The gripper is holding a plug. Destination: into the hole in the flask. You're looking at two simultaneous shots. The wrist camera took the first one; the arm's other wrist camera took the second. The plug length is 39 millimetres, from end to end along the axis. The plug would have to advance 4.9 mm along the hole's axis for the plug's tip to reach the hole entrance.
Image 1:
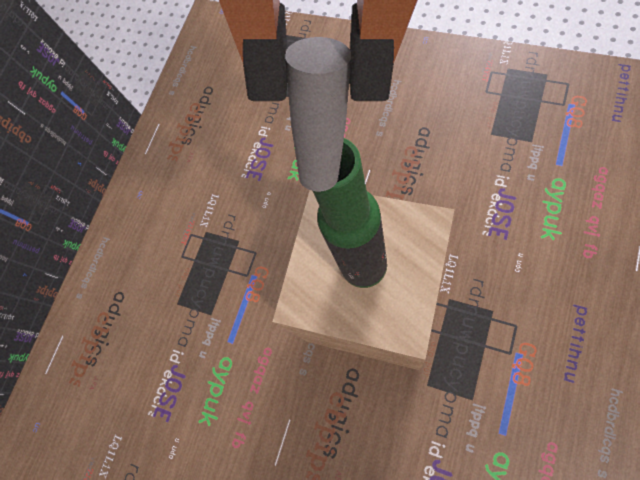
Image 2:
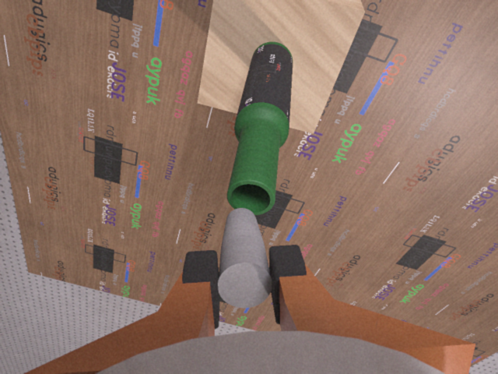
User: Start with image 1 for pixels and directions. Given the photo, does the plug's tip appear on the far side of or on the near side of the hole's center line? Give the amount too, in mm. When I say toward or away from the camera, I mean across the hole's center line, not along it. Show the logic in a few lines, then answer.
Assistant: Image 1: tip at [318, 177], hole at [331, 161]
Image 2: tip at [241, 221], hole at [250, 198]
Let g be the gap along the axis, d the offset away from image 1's camera, and s the offset to the right in image 1
s ≈ -5.2 mm
In image 1 it looks -3.2 mm out along the axis: 0.48 g + 0.88 d + 0.03 s = -3.2
In image 2 it looks 8.9 mm out along the axis: 0.69 g - 0.65 d - 0.31 s = 8.9
Solving: g = 4.8 mm, d = -6.1 mm
Answer: near side, 6.1 mm
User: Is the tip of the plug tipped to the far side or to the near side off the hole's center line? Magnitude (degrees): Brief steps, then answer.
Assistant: Tip at [318, 177]
30 mm back along its center line: [318, 87]
If it were straight, that would be at [296, 121]
The difference has a component of 29.4 px to the far side
At about 3.57 px/mm, that's 29.4 / 3.57 = 8.2 mm
Its back end leans asin(8.2 / 30) = 16° that way, so its tip points to the near side
Answer: near side, 16°
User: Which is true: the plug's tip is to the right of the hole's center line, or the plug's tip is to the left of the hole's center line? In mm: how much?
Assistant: left, 5.2 mm
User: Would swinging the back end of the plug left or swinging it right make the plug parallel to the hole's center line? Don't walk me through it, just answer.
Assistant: left
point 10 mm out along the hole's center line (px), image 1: [326, 145]
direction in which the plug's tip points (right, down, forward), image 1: [0.00, 0.61, 0.79]
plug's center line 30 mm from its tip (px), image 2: [244, 267]
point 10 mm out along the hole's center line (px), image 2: [247, 218]
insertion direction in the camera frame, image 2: [0.11, -0.66, 0.74]
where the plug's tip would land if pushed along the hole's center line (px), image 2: [242, 212]
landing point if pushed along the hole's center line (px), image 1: [321, 184]
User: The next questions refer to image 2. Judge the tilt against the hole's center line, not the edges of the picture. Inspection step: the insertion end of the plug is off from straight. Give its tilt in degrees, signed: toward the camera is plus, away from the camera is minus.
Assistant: -21°
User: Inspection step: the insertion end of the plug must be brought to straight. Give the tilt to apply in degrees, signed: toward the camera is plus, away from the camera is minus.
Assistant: 21°
